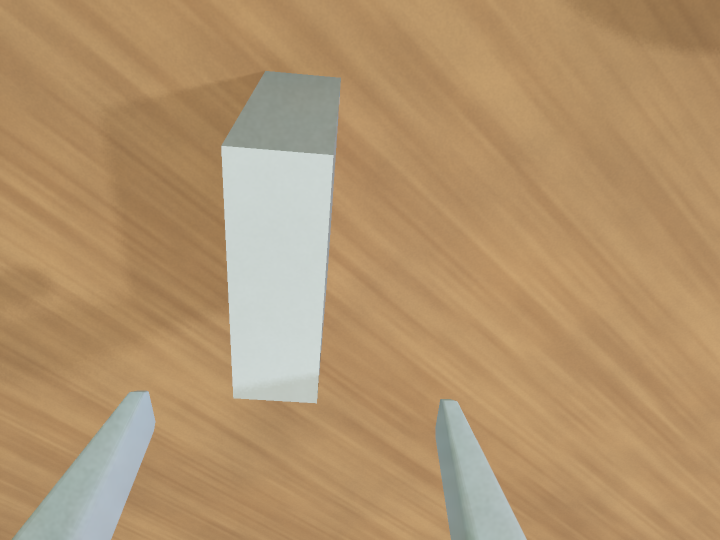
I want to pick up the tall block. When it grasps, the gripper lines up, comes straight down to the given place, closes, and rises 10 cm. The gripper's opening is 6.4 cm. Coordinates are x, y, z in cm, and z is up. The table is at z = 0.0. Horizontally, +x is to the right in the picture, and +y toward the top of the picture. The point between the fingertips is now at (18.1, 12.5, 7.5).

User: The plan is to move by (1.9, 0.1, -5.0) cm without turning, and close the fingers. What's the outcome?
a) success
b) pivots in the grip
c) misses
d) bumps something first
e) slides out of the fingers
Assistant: d

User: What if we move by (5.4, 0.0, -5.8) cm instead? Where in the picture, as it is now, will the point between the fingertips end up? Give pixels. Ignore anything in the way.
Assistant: (486, 270)

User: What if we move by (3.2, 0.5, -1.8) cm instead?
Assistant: (429, 340)

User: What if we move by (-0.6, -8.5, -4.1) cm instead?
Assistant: (305, 488)

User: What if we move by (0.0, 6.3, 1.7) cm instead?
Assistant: (255, 178)

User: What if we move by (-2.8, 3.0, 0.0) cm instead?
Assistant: (142, 302)

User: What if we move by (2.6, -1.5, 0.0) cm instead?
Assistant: (407, 454)

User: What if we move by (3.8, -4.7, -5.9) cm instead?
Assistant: (424, 378)

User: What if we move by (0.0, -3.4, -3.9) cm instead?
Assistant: (314, 394)
